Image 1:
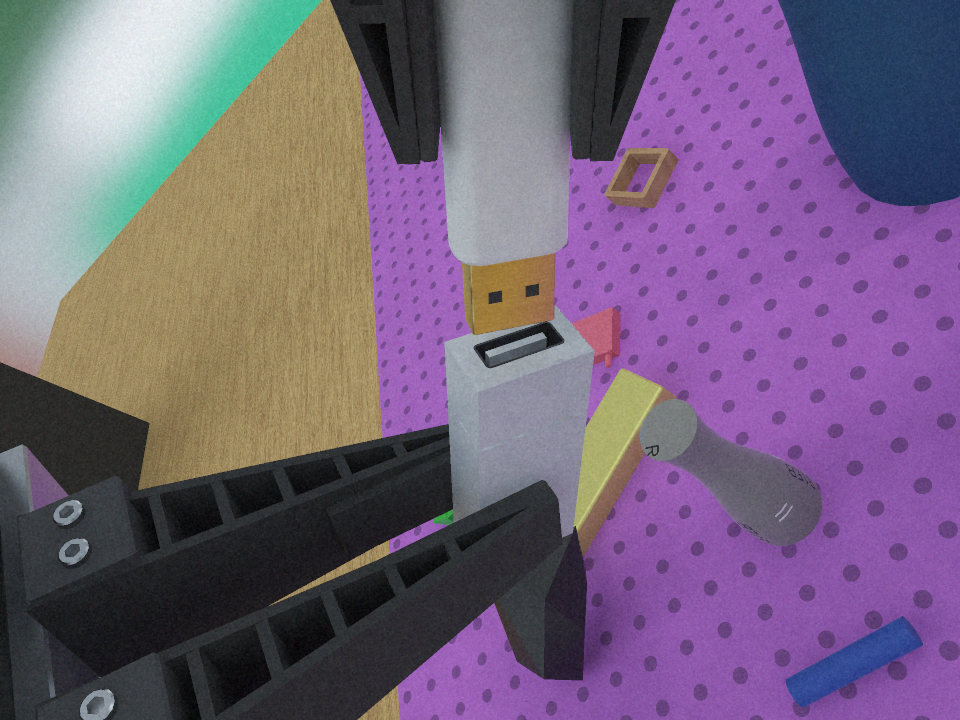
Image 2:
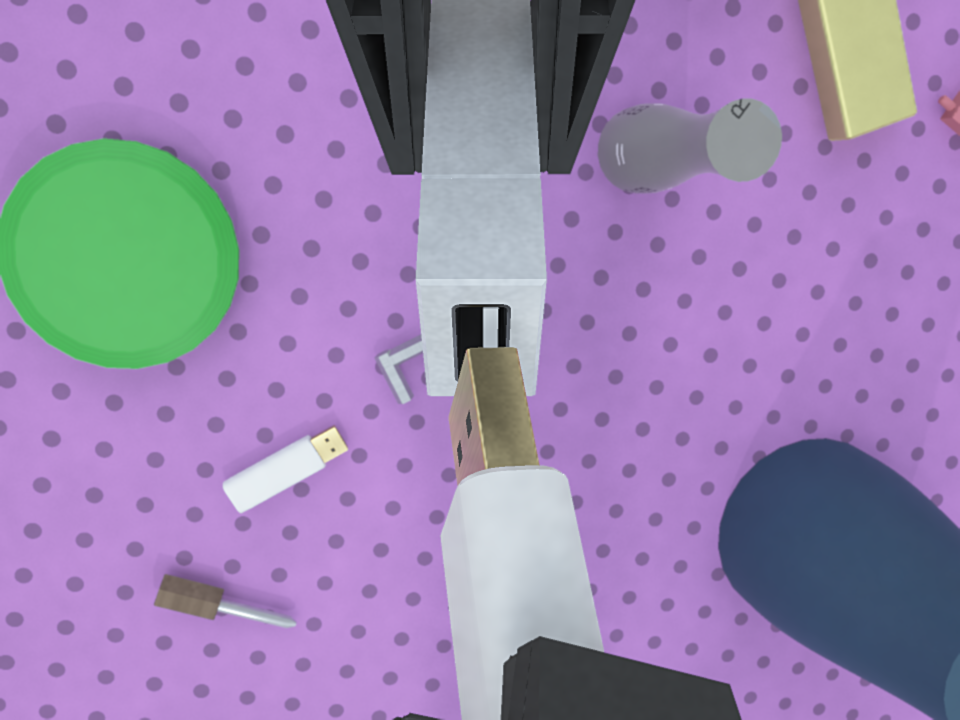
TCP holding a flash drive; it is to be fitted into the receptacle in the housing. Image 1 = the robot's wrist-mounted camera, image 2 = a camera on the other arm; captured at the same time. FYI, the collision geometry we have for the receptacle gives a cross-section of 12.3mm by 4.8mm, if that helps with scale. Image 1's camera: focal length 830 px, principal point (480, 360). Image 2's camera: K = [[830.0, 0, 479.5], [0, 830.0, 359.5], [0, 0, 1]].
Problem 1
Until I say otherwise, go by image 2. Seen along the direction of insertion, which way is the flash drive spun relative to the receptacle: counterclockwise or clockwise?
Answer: It's spun clockwise.

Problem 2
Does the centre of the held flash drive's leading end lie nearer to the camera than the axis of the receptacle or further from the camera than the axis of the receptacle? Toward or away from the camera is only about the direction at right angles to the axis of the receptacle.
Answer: Nearer

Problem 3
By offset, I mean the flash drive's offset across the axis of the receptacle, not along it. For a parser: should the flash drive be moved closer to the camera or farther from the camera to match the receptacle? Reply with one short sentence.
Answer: It should be moved farther from the camera.

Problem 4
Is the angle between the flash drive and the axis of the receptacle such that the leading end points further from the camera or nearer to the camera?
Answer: Nearer

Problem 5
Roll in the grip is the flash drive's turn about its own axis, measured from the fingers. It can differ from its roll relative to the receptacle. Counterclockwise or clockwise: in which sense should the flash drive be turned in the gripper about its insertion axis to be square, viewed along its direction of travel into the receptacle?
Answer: Clockwise

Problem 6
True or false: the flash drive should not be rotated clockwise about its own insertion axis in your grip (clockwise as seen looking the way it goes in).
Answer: False

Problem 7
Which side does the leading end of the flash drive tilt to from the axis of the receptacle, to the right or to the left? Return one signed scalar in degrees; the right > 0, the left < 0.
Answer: -7.7

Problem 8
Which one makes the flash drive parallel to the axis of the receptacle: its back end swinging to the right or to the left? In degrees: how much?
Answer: Left, 7.7°
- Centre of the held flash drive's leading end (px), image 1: (509, 320)
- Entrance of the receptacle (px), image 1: (519, 344)
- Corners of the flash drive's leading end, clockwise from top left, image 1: (464, 319), (544, 304), (554, 320), (473, 336)
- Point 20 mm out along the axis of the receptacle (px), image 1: (523, 231)
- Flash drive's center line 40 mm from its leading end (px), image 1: (503, 26)
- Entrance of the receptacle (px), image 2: (481, 345)
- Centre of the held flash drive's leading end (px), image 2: (480, 383)
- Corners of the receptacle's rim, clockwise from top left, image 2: (455, 306), (507, 306), (504, 380), (458, 380)
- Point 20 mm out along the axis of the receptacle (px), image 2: (481, 541)
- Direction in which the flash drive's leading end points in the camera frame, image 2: [-0.14, -0.83, 0.54]
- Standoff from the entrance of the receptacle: 5 mm
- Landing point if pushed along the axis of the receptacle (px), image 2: (480, 335)
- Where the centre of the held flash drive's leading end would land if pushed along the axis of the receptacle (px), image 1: (508, 348)

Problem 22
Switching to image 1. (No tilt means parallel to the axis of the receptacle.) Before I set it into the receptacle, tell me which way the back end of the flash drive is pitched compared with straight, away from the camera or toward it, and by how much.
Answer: Away from the camera by 7.7°

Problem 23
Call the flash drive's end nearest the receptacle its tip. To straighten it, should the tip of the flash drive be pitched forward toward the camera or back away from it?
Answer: The tip should be pitched back away from the camera.
